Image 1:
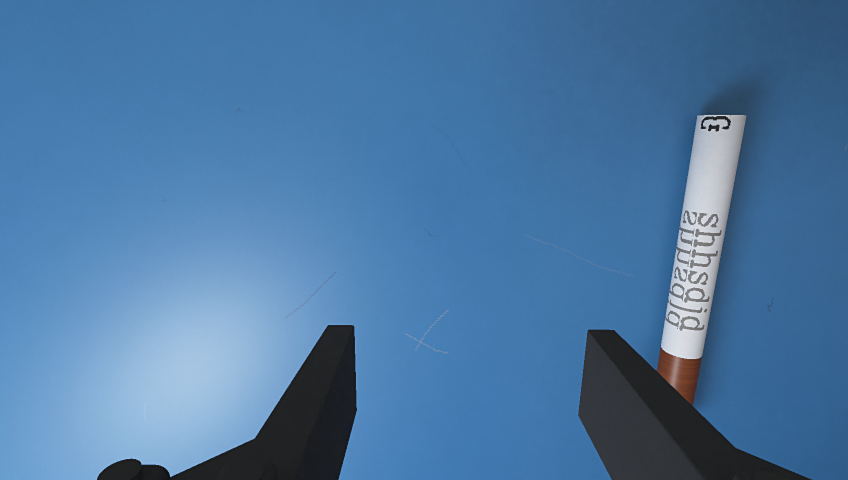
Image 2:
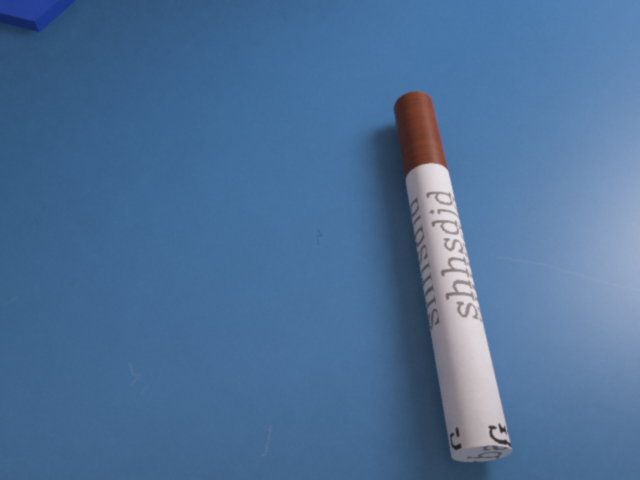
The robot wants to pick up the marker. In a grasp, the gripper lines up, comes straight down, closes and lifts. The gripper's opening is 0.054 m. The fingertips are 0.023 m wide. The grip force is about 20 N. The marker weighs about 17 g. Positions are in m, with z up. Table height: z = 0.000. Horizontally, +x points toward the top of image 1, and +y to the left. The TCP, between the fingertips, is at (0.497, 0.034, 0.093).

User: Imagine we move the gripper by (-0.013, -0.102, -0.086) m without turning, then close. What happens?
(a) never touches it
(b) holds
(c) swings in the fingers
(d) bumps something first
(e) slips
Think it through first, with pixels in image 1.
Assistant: Open fingertips: (624, 294) and (750, 296)
Their height above the table: 0.007 m
Way in: clear.
The fingers overlap it by 0.009 m from their tips.
Width at the pads: 0.015 m
Once gripped, the pads press on it head-on.
Weight: about 17 g
Center of mass: (692, 286), 0.005 m horizontally from the middle of where it's gripped
The pads can hold that.
Answer: b
